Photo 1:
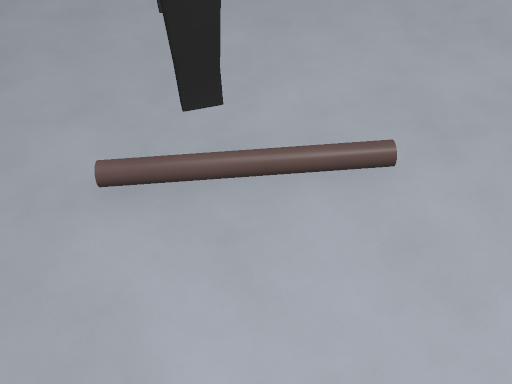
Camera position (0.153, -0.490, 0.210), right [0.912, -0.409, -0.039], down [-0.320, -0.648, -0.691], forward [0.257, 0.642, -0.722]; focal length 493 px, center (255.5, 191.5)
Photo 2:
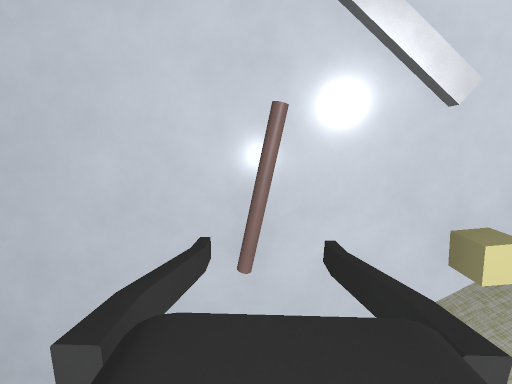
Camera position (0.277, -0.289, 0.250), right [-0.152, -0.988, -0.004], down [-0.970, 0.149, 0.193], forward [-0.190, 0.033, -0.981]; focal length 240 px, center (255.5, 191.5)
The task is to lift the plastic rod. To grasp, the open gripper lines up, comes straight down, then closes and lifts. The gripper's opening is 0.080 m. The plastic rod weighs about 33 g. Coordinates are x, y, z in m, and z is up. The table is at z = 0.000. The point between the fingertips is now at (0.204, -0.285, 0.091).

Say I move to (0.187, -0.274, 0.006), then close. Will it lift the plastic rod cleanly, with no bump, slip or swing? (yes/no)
yes

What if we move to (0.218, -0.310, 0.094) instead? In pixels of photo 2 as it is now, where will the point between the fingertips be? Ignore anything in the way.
(300, 228)

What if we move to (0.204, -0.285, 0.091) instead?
(267, 249)

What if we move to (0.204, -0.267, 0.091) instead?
(242, 253)

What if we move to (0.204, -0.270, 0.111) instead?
(244, 267)
